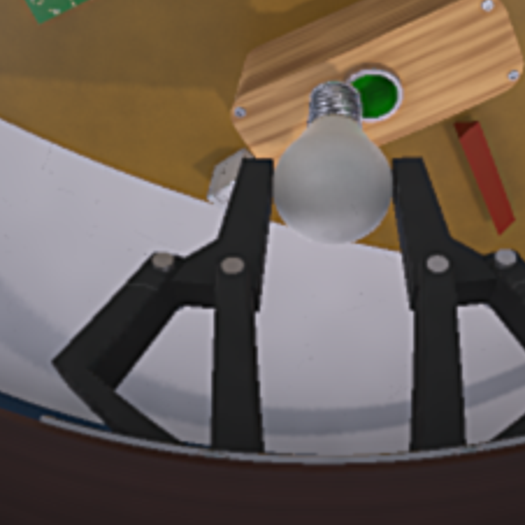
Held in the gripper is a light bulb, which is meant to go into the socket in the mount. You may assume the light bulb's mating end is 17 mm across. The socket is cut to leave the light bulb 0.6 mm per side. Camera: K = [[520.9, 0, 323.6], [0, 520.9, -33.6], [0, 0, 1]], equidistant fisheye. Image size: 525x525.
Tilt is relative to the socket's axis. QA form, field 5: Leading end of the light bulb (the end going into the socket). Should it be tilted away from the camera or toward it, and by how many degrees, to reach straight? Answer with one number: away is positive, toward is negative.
9°

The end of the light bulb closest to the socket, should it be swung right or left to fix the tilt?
It should be swung left.

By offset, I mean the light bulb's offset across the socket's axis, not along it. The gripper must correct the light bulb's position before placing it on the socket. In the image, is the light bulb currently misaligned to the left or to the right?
To the left

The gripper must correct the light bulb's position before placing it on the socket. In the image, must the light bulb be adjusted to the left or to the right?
To the right

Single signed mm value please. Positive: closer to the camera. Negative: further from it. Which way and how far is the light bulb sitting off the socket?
4.6
